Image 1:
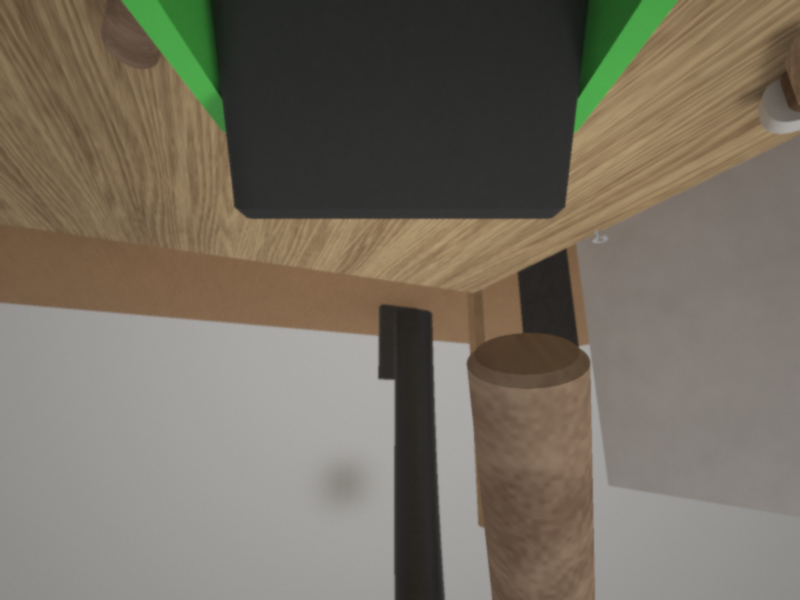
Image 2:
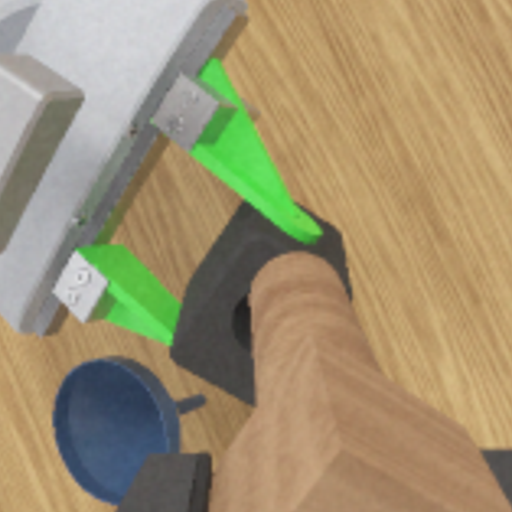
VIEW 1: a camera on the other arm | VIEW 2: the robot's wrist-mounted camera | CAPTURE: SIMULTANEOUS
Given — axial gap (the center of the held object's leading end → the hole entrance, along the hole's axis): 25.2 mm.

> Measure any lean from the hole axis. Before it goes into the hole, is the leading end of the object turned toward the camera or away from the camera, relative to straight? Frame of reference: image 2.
away

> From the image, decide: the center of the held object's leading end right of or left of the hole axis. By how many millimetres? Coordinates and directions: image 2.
6 mm right

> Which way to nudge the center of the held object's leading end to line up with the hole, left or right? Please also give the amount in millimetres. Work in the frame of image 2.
6 mm left

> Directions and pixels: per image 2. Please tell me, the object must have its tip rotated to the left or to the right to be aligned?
To the right.

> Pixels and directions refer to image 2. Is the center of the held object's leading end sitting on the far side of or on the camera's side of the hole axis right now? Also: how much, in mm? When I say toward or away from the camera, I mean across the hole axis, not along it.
20 mm to the camera's side

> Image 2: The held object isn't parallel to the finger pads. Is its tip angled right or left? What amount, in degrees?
4° left

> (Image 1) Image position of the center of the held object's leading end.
(525, 351)

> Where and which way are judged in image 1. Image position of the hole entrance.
(416, 209)

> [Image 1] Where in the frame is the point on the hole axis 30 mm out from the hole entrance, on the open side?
(414, 362)

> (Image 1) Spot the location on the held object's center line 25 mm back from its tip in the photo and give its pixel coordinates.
(532, 466)

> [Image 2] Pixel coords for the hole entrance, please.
(271, 323)

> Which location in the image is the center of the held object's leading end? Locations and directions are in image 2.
(296, 296)

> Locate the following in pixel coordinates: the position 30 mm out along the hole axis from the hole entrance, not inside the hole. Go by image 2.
(269, 379)

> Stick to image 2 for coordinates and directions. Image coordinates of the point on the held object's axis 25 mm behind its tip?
(305, 332)

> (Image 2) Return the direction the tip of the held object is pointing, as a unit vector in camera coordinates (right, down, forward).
[-0.09, -0.47, 0.88]

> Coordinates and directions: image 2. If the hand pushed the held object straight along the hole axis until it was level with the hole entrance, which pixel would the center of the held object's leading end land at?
(295, 255)

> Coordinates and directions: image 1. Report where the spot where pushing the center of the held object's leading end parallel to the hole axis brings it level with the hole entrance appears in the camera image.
(538, 211)

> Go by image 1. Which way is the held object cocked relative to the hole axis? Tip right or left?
left

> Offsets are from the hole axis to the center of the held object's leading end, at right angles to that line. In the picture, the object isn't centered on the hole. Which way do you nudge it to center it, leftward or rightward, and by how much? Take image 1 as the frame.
Leftward, 21 mm

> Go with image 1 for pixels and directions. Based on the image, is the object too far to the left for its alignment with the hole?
No
